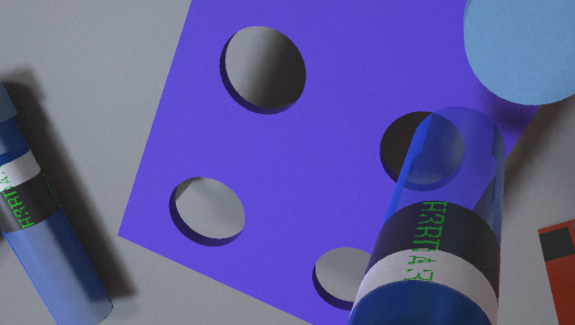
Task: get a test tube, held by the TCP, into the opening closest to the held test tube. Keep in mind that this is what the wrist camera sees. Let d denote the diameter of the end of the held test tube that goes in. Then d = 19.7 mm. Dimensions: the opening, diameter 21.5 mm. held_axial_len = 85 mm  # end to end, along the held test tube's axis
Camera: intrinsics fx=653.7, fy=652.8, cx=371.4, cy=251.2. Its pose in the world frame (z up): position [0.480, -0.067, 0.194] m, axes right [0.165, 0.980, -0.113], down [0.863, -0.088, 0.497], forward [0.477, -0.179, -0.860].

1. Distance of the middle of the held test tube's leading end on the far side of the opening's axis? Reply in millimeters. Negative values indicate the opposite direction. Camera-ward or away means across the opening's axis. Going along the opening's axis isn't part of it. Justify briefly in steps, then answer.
Tip at (457, 149), opening at (421, 152)
Gap along the axis ≈ 24.0 mm
Pushed straight in, it lands at (457, 113)
Its miss has a component of 40.6 px to the near side
Scale that way ≈ 3.86 px/mm
Offset = 40.6 / 3.86 = 10.5 mm
Final answer: -10.5
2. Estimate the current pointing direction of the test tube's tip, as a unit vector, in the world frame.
[-0.03, 0.08, -1.00]
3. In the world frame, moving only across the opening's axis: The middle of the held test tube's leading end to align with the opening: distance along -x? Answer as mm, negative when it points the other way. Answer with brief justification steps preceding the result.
Move right ≈ -8.2 mm, along [0.18, 0.98, 0.00]
Move to the far side ≈ 10.5 mm, along [0.98, -0.18, 0.00]
x: -8.2 × 0.18 + 10.5 × 0.98 = 8.8 mm
Final answer: -8.8
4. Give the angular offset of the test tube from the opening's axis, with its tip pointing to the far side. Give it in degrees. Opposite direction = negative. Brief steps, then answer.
Tip at (457, 149)
50 mm back along its center line: (431, 284)
If it were straight, that would be at (457, 273)
The difference has a component of 13.1 px to the far side
At about 5.75 px/mm, that's 13.1 / 5.75 = 2.3 mm
Its tail end leans asin(2.3 / 50) = 3° that way, so its tip points to the near side
Final answer: -3
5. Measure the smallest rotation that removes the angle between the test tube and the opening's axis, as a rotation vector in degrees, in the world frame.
[-5, -2, 0]
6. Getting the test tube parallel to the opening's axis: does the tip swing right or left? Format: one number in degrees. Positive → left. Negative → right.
4
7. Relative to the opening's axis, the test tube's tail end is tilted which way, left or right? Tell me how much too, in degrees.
4 degrees left
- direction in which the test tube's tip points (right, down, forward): [0.19, -0.53, 0.83]
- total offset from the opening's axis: 13.3 mm
